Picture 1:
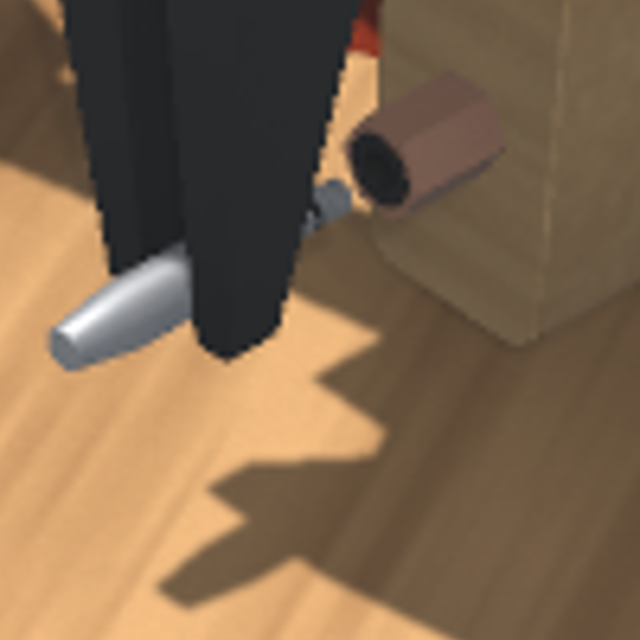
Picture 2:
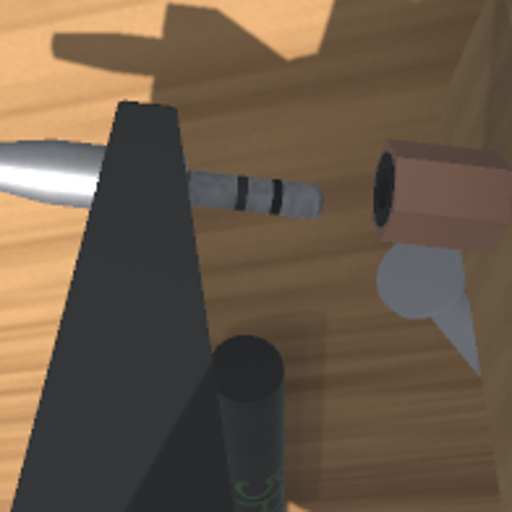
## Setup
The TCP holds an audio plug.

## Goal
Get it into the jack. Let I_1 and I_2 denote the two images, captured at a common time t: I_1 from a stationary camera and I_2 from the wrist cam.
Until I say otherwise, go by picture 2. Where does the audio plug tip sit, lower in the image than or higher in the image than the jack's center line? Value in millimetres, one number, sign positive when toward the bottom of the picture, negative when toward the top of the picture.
2.0
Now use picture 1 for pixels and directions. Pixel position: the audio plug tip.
(343, 192)
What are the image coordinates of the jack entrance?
(379, 170)
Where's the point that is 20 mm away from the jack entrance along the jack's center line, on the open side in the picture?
(221, 259)
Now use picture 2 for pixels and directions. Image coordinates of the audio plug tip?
(320, 202)
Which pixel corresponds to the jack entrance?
(383, 189)
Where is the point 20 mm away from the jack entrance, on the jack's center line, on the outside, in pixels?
(186, 166)
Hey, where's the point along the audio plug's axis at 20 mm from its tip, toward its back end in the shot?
(123, 179)
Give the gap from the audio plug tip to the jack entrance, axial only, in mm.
6.1 mm
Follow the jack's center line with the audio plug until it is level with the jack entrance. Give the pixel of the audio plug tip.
(381, 209)
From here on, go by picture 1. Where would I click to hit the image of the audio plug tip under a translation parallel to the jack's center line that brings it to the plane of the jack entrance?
(391, 165)
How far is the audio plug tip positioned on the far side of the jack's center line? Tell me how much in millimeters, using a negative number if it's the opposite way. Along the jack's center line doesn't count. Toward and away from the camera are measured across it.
-2.0
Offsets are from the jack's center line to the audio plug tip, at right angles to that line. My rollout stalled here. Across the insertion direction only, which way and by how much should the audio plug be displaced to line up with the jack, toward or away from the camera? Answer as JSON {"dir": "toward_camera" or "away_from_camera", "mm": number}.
{"dir": "away_from_camera", "mm": 2.0}
